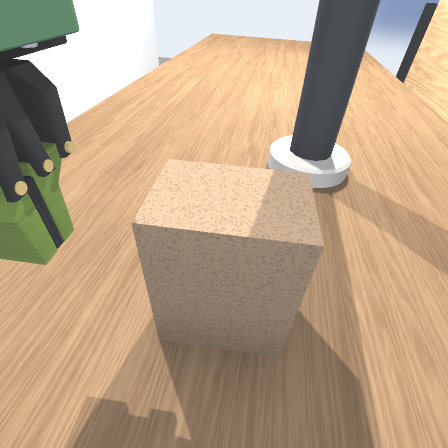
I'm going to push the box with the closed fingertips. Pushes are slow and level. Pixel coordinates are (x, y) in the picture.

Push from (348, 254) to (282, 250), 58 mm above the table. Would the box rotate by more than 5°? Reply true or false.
false
